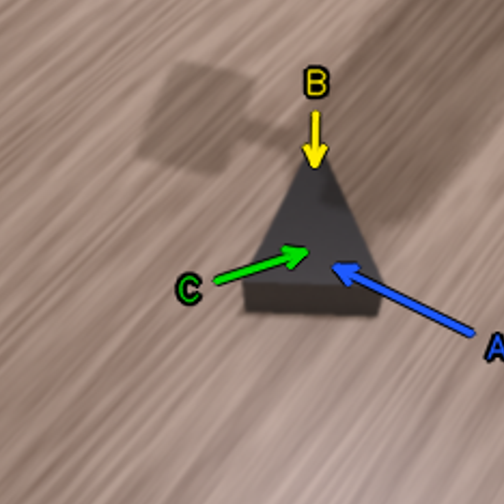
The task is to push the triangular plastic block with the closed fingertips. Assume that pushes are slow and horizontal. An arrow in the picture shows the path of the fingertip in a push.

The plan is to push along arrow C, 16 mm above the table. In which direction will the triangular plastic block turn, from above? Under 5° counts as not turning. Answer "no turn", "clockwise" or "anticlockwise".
anticlockwise
